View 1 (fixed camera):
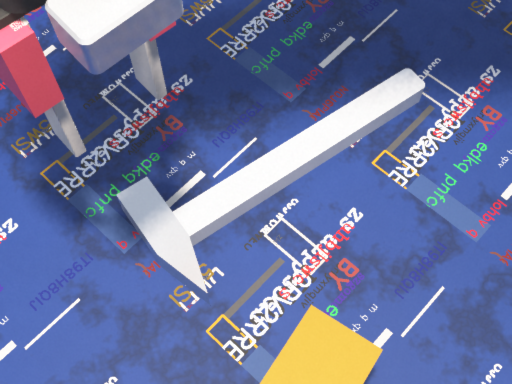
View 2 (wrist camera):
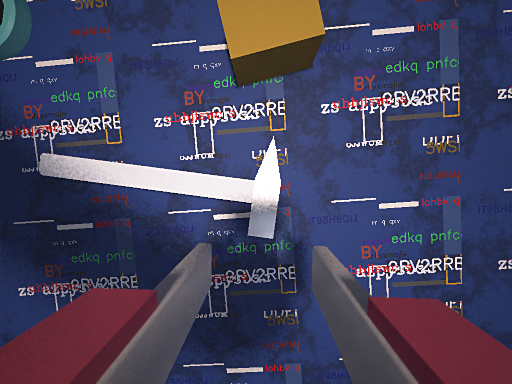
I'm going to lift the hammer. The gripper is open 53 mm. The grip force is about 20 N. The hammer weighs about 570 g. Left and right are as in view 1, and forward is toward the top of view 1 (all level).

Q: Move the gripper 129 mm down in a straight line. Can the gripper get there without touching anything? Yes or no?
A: Yes
